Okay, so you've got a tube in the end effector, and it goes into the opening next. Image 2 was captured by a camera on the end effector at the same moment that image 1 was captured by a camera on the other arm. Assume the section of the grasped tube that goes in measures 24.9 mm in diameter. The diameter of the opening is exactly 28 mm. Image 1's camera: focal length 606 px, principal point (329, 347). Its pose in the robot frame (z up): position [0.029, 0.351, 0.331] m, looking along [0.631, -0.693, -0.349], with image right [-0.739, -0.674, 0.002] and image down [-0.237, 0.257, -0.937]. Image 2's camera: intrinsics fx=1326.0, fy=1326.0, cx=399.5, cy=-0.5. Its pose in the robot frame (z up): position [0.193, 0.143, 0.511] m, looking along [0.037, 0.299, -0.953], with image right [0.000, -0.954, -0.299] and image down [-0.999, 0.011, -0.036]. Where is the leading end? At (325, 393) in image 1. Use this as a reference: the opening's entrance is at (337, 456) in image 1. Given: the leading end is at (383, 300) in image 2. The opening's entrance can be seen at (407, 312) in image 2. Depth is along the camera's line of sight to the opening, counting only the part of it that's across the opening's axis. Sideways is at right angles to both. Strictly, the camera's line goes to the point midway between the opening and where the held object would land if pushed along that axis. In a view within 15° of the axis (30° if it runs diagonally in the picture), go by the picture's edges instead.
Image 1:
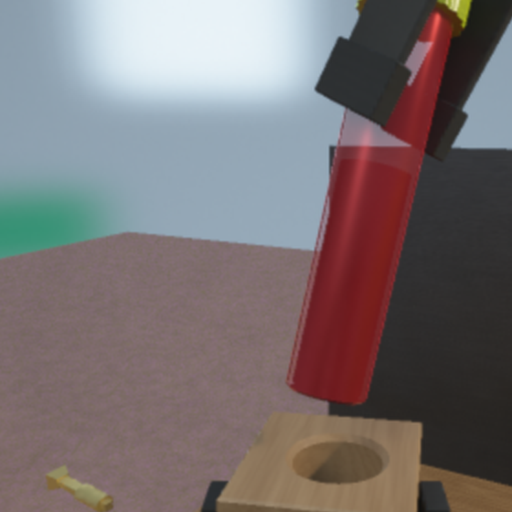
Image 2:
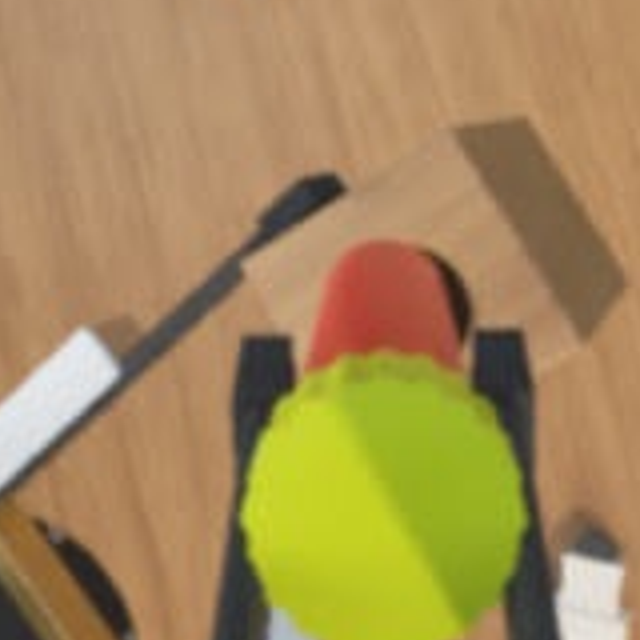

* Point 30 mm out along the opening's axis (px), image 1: (338, 364)
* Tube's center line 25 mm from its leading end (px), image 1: (343, 313)
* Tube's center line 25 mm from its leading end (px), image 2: (384, 326)
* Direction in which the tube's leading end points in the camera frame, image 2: [-0.01, 0.03, 1.00]
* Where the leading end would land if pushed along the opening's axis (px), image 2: (409, 286)
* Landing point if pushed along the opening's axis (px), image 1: (325, 450)

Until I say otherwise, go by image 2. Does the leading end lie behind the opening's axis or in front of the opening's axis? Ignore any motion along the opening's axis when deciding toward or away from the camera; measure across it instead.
In front

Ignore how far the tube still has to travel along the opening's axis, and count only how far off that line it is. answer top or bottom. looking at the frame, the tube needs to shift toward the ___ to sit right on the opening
bottom

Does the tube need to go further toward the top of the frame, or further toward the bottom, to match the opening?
Further toward the bottom

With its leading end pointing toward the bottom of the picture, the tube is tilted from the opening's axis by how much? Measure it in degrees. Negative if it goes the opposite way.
-10

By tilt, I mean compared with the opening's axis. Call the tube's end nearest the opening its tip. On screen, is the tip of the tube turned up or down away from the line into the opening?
up

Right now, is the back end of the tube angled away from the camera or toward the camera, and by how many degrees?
Toward the camera, 13 degrees

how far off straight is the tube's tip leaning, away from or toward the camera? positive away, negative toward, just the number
+13°

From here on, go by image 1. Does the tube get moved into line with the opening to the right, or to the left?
right

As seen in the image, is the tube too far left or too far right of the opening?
Too far left
